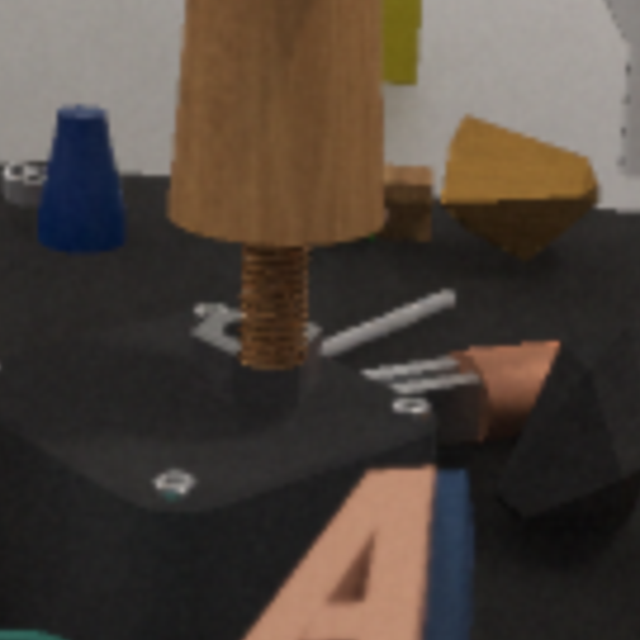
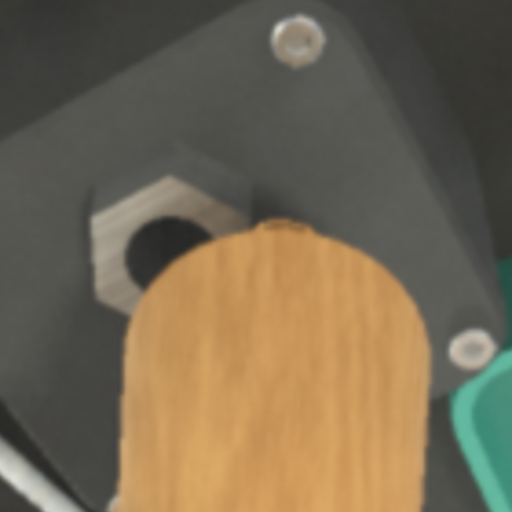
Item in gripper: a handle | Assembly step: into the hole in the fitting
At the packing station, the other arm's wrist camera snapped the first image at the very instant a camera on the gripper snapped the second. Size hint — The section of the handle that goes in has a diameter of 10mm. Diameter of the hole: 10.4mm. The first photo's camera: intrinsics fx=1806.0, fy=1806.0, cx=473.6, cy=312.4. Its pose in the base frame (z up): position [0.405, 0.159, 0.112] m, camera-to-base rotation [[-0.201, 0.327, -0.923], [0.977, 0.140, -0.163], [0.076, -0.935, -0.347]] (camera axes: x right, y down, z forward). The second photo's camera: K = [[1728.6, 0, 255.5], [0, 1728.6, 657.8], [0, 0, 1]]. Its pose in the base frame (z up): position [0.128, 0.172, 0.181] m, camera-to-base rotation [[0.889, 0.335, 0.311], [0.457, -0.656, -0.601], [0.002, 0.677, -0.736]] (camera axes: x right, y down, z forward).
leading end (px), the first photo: (272, 358)
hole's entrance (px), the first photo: (257, 330)
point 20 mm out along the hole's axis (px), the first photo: (262, 202)
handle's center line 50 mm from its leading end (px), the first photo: (283, 9)
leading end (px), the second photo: (282, 258)
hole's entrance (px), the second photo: (172, 259)
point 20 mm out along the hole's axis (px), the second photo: (165, 360)
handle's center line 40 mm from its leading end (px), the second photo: (271, 480)
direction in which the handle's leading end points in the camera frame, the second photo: [0.04, -0.68, 0.74]
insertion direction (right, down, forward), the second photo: [0.00, -0.68, 0.74]
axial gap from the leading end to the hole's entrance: 0.3 mm
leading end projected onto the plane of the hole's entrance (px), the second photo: (282, 257)
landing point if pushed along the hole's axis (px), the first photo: (272, 360)

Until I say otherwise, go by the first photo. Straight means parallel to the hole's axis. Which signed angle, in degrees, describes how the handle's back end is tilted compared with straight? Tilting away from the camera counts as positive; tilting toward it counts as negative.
+2°

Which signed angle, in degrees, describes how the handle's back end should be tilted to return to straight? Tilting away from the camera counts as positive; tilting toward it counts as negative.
-2°

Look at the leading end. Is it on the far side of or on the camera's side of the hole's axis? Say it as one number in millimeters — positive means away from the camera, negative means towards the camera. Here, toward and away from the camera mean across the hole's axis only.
-11.7

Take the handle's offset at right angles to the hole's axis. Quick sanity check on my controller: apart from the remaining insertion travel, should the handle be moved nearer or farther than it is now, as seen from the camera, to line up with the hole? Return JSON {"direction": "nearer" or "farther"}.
{"direction": "farther"}

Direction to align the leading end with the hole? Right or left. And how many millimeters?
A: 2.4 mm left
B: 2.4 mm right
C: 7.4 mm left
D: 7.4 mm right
A

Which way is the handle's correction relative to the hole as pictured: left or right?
Left

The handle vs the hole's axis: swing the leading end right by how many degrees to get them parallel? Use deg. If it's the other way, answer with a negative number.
0

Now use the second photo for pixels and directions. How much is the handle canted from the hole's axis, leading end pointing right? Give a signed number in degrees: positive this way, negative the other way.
2

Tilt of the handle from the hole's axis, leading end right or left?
right
